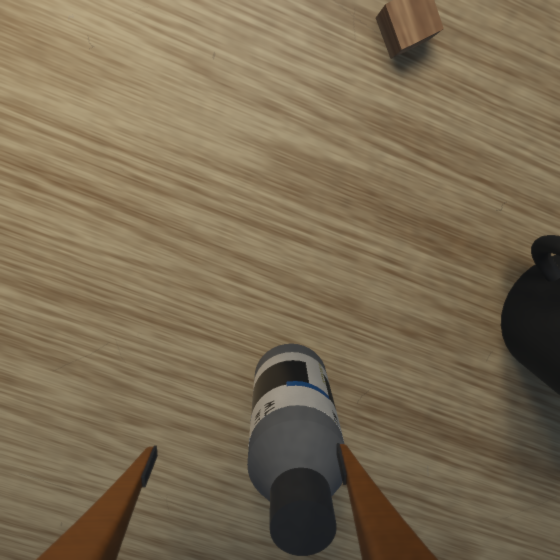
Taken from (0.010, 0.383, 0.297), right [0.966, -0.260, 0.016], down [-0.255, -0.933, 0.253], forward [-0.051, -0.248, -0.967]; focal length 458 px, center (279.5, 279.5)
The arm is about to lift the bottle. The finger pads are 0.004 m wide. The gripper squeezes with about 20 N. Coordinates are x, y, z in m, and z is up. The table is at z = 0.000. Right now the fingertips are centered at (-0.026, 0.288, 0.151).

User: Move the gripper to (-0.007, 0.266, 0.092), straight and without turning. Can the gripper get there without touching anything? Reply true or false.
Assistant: true
